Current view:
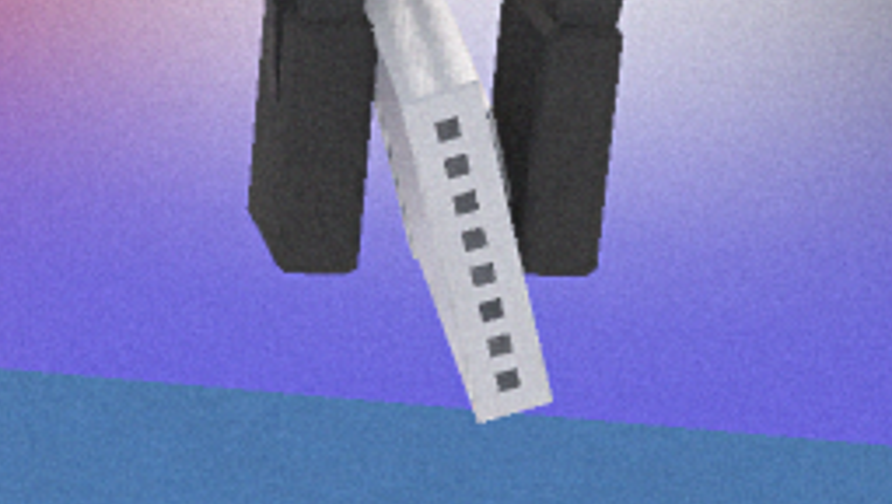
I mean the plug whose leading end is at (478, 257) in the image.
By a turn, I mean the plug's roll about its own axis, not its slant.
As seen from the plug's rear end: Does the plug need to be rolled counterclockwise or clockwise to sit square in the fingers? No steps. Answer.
Counterclockwise
